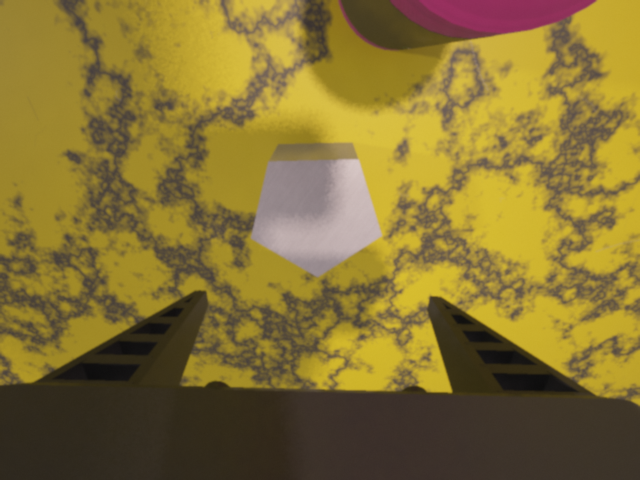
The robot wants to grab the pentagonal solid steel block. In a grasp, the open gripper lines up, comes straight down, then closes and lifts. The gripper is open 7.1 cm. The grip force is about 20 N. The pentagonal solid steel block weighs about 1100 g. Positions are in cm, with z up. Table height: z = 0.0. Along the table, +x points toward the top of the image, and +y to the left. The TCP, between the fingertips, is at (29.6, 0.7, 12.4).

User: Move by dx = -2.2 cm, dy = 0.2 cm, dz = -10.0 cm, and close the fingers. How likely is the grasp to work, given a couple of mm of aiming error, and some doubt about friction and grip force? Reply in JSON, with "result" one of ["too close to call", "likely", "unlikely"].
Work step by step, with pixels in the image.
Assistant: Open fingertips: (257, 227) and (375, 230)
Their height above the table: 2.4 cm
Way in: a finger hits the pentagonal solid steel block at (251, 235).
Answer: {"result": "unlikely"}
